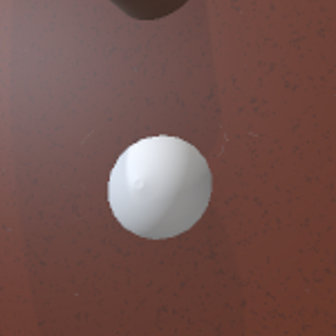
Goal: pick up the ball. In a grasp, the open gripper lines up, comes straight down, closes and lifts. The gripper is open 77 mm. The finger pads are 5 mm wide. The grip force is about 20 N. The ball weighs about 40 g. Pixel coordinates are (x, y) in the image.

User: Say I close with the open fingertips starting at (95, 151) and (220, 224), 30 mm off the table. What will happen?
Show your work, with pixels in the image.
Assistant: Way in: clear.
The fingers overlap it by 20 mm from their tips.
Width at the pads: 48 mm
Once gripped, the pads press on it about 10° from head-on.
Weight: about 40 g
Center of mass: (159, 187), 1 mm horizontally from the middle of where it's gripped
The pads can hold that.
Answer: It's held firmly, and lifts cleanly.
